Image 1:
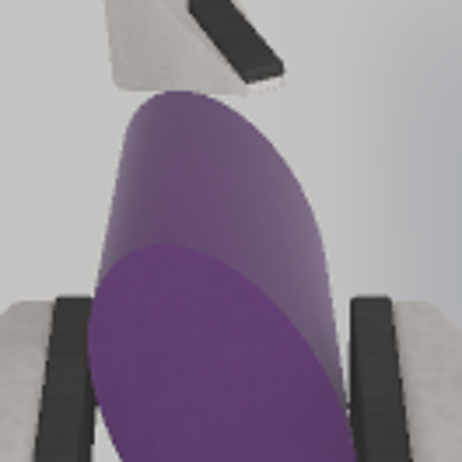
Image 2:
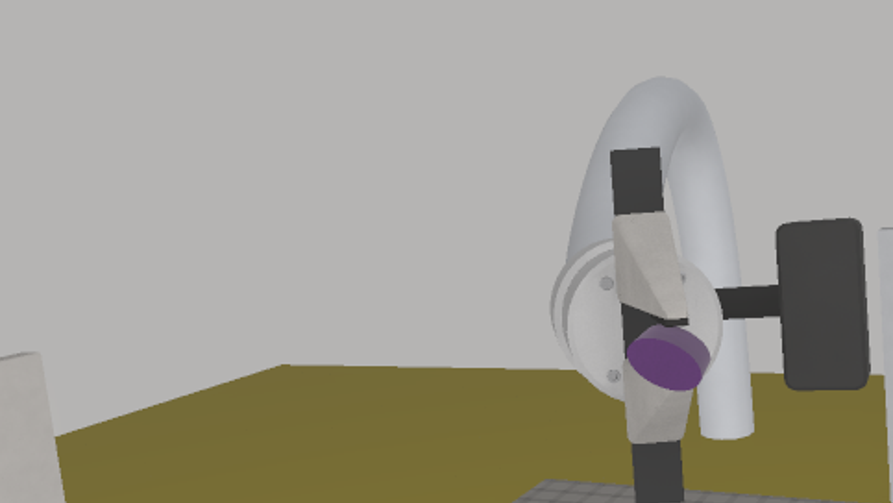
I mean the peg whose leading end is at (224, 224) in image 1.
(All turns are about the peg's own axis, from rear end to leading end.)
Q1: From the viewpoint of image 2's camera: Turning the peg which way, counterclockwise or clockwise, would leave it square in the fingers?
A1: counterclockwise
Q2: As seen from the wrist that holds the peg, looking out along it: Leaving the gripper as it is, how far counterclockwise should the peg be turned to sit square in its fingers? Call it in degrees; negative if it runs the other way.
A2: -28
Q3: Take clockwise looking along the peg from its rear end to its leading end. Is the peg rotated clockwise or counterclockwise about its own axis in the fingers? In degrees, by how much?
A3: 28 degrees counterclockwise
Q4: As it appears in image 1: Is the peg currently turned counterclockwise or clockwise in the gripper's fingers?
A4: counterclockwise
